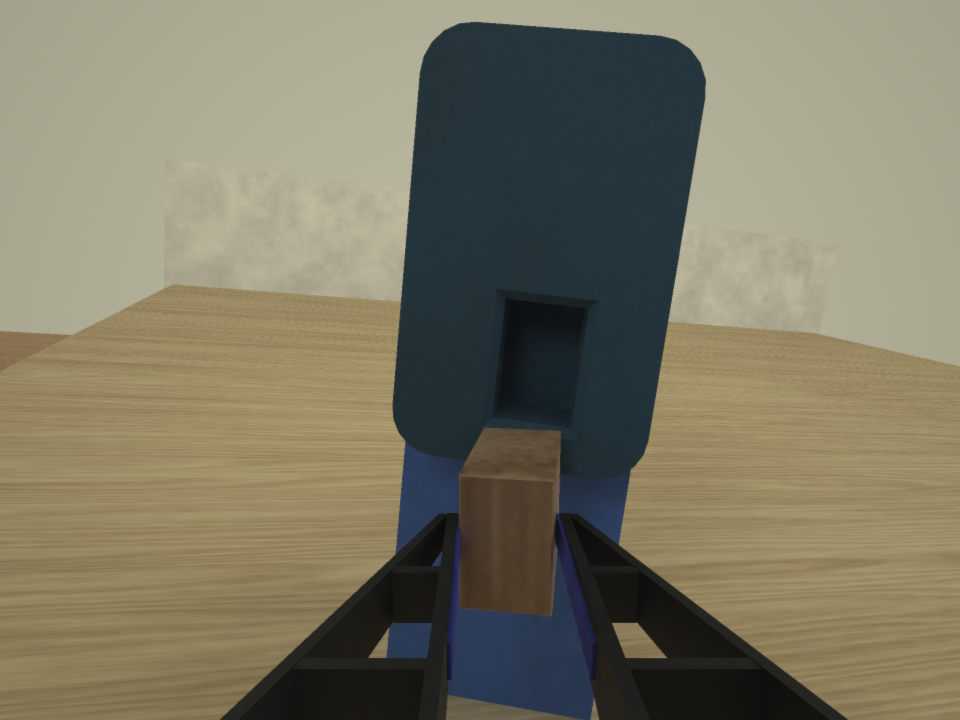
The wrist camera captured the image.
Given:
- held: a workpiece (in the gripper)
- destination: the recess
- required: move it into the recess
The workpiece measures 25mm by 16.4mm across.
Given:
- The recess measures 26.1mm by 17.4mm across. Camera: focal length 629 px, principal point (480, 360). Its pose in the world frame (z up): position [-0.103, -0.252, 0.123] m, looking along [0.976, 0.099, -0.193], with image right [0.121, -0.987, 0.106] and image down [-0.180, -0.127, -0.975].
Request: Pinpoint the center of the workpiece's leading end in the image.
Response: (521, 484)
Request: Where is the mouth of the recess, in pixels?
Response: (538, 366)
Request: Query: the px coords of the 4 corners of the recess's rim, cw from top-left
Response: (504, 299), (588, 309), (571, 430), (491, 419)
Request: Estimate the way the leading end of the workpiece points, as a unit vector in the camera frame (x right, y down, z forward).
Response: [0.16, -0.17, 0.97]
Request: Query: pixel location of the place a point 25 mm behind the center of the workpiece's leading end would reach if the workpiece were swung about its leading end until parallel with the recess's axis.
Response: (513, 536)
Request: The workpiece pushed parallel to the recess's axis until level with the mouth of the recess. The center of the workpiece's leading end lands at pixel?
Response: (521, 483)
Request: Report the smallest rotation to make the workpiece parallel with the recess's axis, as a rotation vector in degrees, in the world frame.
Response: [0, 0, 2]
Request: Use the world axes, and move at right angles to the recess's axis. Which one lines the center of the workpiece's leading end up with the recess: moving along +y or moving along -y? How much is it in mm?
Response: -y, 0.4 mm
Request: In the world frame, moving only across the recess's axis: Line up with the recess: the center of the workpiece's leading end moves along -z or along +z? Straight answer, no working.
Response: +z
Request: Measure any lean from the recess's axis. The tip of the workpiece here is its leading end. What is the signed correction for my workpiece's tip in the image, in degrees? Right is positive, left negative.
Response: -2°
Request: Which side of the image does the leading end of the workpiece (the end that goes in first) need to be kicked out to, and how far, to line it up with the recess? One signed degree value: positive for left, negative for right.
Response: 2°
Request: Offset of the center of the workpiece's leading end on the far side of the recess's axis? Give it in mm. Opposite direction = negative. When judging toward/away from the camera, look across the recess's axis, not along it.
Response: 26.4
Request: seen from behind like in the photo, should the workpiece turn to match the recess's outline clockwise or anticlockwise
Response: clockwise
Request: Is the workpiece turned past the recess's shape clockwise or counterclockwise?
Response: counterclockwise
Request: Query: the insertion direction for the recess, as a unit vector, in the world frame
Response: [1.00, 0.00, 0.00]
